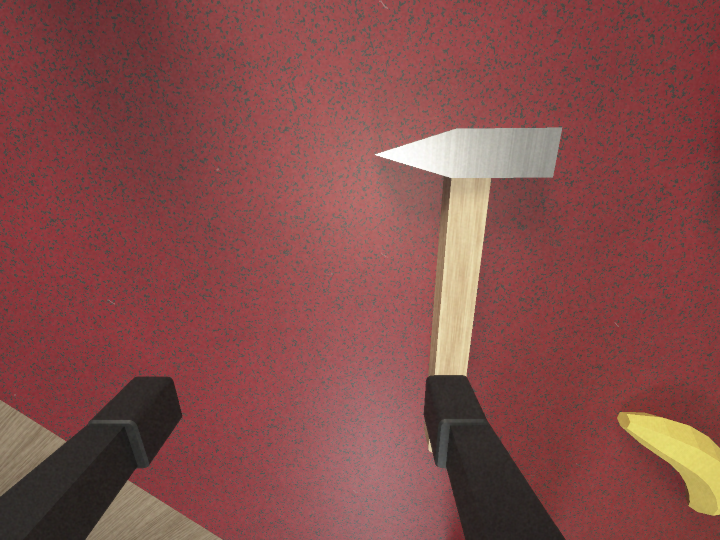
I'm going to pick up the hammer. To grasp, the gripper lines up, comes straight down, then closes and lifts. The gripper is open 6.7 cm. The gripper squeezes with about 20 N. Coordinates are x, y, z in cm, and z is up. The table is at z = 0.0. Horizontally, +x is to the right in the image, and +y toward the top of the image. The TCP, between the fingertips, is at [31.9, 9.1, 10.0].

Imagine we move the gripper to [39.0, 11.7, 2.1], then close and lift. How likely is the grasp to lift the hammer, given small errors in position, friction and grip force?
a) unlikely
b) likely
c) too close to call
a

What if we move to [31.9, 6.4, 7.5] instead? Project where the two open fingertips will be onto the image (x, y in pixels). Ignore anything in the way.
[228, 408] and [407, 408]

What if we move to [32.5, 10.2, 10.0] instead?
[193, 366] and [449, 364]

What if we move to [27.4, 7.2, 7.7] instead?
[101, 395] and [285, 394]

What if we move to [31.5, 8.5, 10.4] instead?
[160, 429] and [411, 428]

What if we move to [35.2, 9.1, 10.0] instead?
[299, 398] and [547, 397]

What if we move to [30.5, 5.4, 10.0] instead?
[156, 494] and [370, 493]

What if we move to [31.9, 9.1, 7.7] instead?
[214, 350] and [412, 349]

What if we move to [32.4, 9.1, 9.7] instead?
[200, 390] and [439, 389]
